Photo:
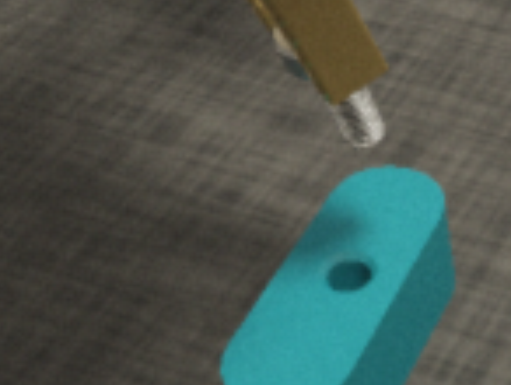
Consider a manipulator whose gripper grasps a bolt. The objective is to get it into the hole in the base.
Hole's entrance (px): [347, 271]
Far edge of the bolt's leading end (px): [361, 120]
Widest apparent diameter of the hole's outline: 46 px
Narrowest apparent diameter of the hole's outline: 32 px
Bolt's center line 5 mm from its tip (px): [356, 115]
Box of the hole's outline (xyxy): [324, 255, 370, 287]
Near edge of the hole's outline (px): [350, 287]
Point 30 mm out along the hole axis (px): [321, 160]
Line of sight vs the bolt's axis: 48°
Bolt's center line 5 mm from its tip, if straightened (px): [360, 113]
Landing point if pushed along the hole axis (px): [388, 255]
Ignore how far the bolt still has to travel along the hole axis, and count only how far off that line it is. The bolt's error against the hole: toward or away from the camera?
Away
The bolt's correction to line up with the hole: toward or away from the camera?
Toward
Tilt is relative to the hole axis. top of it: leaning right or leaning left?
left
